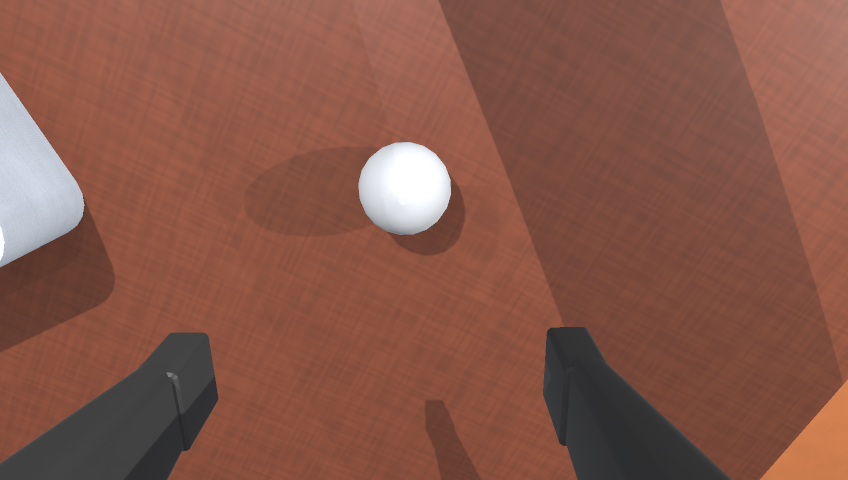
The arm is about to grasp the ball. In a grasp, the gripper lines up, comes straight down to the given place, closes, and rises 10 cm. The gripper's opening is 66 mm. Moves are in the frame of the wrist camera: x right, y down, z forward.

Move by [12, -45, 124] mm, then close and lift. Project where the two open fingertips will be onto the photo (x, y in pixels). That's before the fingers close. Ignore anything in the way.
[352, 193] and [507, 191]

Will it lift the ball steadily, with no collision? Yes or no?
Yes

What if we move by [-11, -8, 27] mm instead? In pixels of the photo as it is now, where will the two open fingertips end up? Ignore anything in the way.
[212, 311] and [478, 308]

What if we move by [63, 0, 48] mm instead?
[497, 329] and [728, 325]

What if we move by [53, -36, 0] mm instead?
[481, 187] and [811, 182]

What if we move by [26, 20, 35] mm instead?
[364, 411] and [615, 408]
